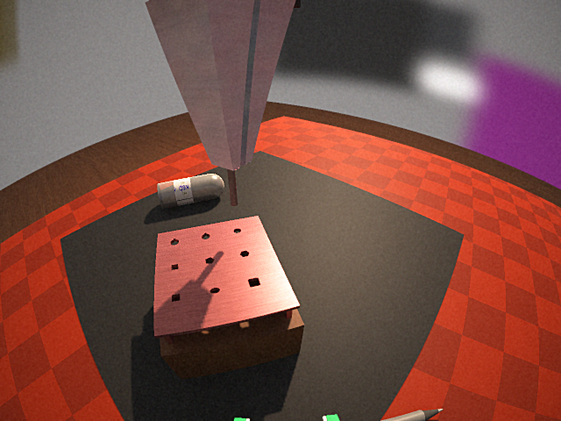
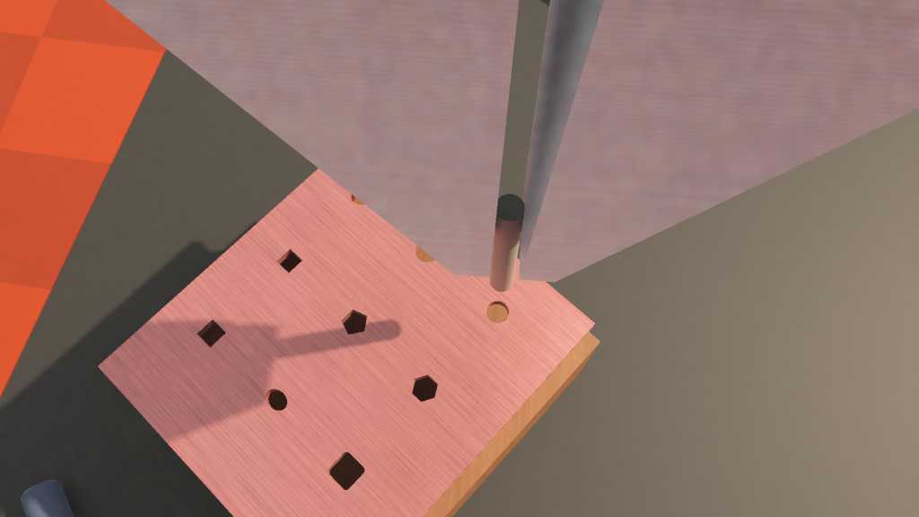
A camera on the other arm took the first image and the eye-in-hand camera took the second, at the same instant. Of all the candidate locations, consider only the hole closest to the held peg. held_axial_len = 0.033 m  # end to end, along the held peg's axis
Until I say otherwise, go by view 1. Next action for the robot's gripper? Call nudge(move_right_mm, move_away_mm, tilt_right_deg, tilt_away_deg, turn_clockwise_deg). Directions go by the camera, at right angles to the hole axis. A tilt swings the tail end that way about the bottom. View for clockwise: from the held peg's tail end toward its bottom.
nudge(0.0, 0.0, 0, 0, 0)
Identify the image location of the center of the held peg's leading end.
x=234, y=204
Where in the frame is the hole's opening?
x=237, y=230
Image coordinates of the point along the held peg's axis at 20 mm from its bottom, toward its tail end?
x=231, y=173
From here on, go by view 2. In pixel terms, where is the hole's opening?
x=497, y=311
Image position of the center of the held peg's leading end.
x=501, y=280
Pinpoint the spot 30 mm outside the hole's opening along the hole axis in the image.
x=503, y=261
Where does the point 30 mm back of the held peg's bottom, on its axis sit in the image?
x=508, y=214
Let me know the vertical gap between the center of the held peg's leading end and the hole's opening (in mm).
20 mm
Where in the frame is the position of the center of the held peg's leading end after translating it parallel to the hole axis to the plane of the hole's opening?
x=497, y=311
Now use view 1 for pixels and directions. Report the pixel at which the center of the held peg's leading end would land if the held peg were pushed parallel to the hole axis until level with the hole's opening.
x=237, y=230
